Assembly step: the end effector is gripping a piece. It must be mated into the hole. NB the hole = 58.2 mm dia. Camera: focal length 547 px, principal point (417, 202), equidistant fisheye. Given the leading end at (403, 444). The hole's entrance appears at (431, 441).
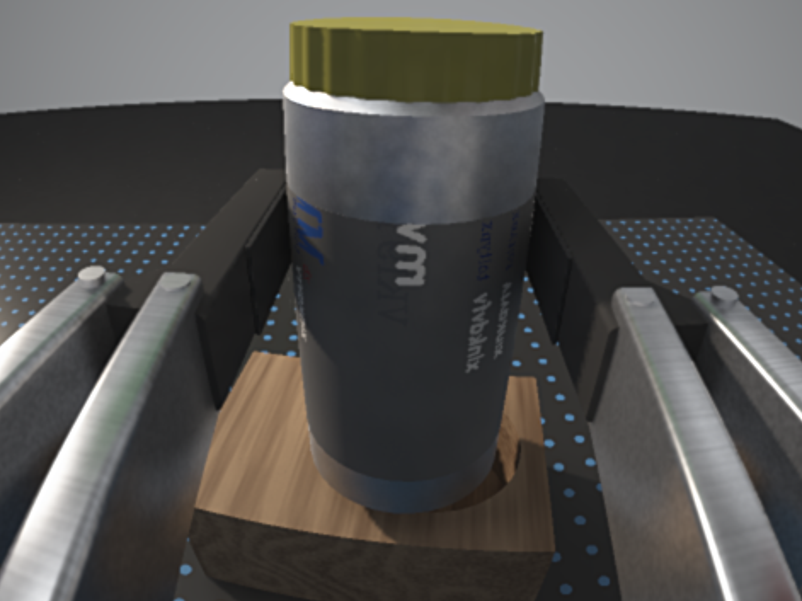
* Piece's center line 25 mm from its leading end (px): (405, 384)
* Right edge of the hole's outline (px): (520, 443)
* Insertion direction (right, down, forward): [-0.03, 0.93, 0.37]
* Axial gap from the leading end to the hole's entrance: 8 mm
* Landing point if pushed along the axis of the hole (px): (402, 461)
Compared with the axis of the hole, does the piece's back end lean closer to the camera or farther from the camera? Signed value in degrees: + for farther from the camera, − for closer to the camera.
0
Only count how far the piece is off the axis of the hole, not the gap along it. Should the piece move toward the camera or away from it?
away
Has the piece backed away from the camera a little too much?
No
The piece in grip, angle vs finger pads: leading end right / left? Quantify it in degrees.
0°
